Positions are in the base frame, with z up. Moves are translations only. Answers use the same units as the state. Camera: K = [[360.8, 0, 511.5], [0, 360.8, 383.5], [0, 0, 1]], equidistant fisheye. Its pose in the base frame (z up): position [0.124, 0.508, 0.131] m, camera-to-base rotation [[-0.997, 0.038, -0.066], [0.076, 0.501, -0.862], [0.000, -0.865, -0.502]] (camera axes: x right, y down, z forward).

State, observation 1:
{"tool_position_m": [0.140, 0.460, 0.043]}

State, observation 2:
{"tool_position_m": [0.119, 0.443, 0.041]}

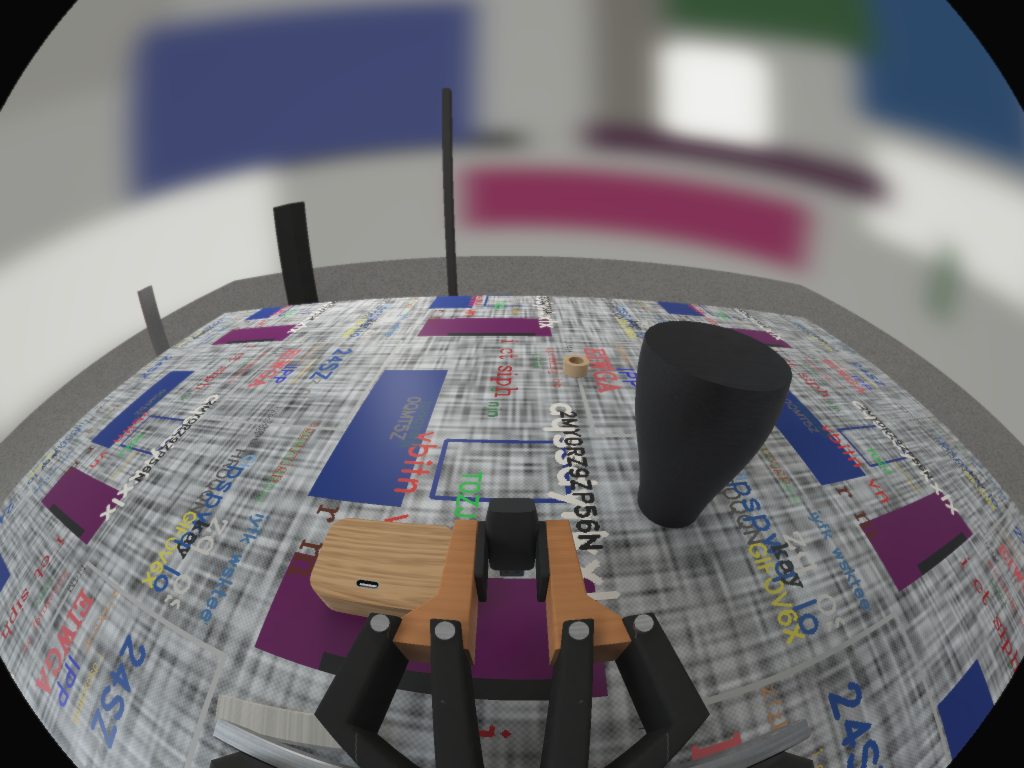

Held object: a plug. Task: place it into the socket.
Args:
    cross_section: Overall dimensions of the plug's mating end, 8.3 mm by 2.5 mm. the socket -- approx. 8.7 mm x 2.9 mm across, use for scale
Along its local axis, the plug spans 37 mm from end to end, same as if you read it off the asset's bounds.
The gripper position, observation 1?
[0.140, 0.460, 0.043]
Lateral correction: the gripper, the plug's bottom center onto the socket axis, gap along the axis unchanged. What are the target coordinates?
[0.171, 0.443, 0.041]
